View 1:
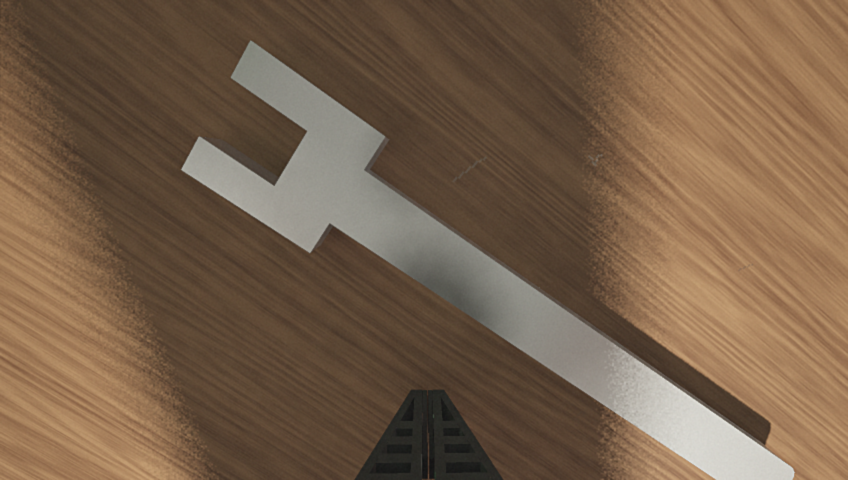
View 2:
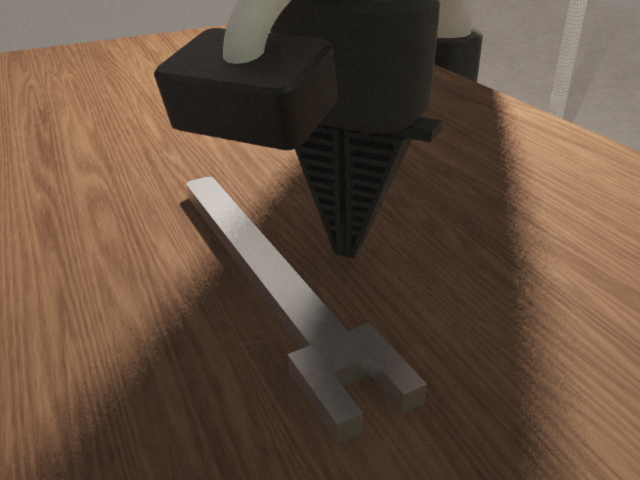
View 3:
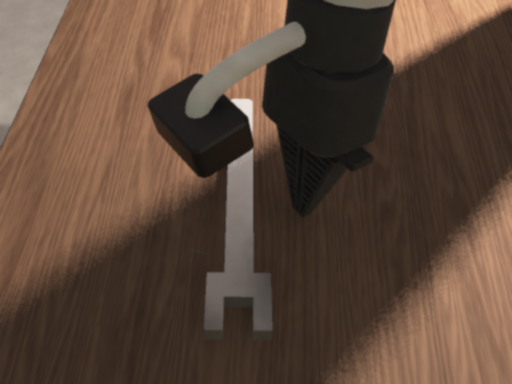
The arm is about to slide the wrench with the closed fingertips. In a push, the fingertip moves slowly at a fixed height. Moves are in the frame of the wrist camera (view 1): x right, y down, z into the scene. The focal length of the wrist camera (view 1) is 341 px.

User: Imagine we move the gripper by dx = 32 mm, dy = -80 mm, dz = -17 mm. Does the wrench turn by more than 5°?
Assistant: Yes

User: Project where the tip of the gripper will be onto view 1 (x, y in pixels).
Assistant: (529, 169)

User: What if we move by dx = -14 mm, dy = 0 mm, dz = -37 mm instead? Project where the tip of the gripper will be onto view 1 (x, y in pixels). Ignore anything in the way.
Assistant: (373, 467)
